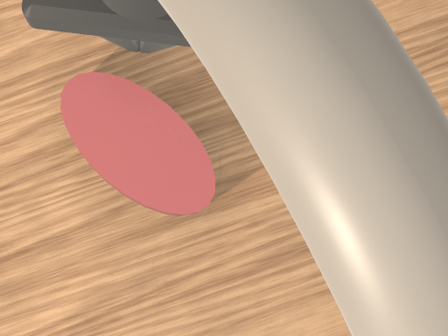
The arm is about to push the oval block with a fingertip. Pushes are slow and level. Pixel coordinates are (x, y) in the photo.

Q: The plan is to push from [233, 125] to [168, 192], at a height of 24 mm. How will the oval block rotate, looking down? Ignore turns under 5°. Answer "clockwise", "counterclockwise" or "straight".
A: clockwise
